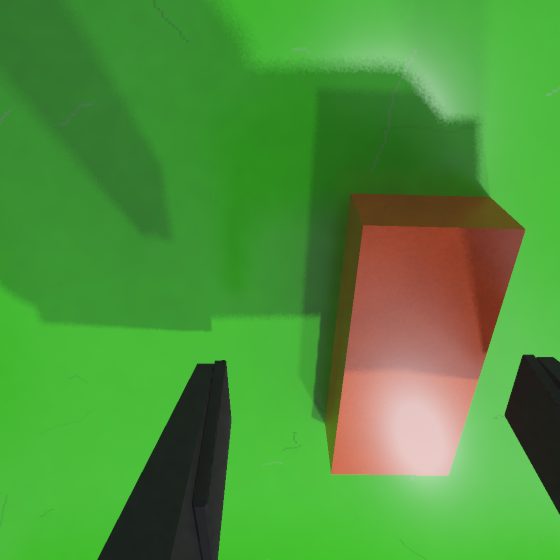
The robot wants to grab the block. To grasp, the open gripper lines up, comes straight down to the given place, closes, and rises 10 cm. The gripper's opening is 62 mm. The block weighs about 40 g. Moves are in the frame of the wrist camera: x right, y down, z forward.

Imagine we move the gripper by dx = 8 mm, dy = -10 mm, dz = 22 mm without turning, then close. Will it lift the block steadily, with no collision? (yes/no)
yes

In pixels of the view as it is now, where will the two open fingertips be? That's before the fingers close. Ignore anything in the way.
(267, 334) and (501, 330)
